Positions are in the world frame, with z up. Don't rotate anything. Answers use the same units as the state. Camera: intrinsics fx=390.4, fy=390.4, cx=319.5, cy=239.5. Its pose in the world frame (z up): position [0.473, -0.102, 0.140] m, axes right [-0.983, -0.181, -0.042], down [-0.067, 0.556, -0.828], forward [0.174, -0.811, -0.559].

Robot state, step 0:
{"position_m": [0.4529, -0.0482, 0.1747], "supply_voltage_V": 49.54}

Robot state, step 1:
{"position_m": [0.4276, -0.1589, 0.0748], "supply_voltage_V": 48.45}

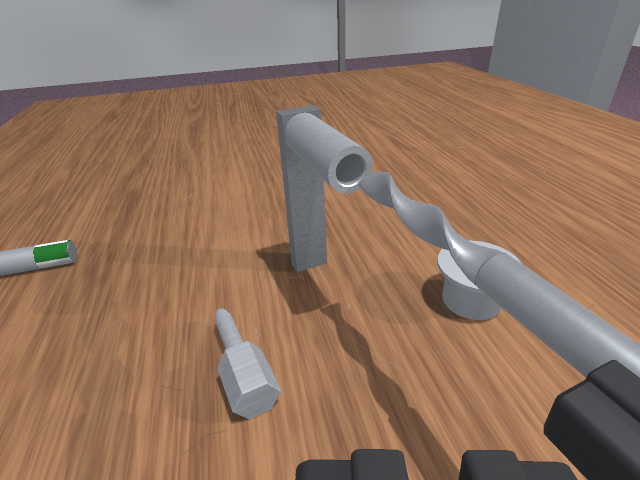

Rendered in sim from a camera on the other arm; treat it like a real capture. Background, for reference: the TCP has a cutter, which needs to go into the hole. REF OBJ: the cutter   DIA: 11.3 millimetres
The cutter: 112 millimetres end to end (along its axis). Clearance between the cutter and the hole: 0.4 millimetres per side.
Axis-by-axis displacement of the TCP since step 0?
[-0.0253, -0.1107, -0.0999]

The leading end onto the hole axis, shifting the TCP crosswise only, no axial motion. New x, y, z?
[0.4342, -0.1544, 0.0795]
